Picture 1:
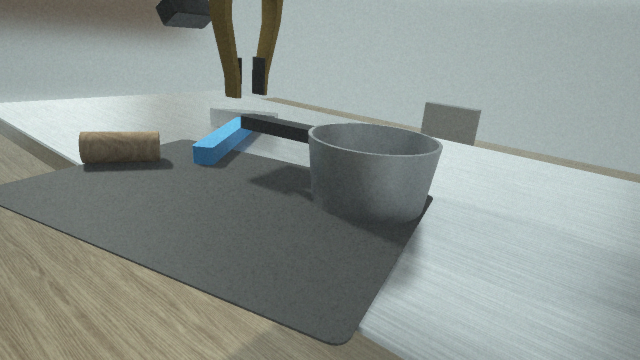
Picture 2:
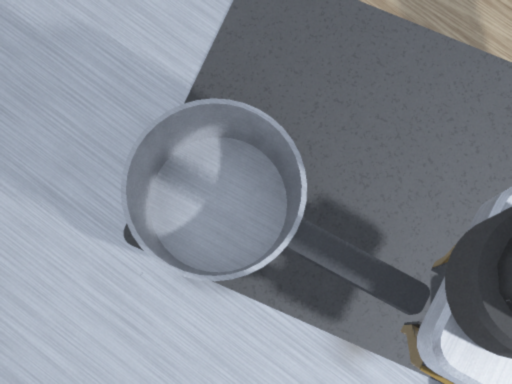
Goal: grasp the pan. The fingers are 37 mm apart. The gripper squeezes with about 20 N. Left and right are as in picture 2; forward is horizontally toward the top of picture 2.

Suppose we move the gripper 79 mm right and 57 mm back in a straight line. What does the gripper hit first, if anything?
Nothing
